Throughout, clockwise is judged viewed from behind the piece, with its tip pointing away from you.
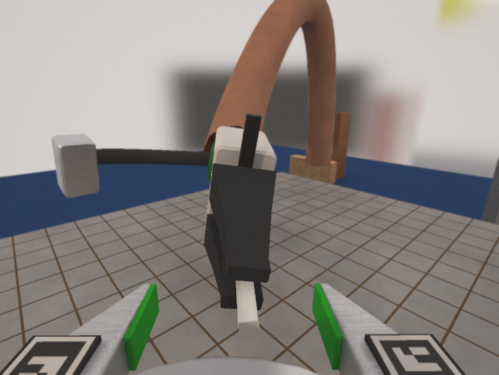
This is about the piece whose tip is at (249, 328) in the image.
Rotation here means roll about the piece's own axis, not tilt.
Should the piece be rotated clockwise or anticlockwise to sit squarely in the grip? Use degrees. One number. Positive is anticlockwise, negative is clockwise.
16

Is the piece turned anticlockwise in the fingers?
No
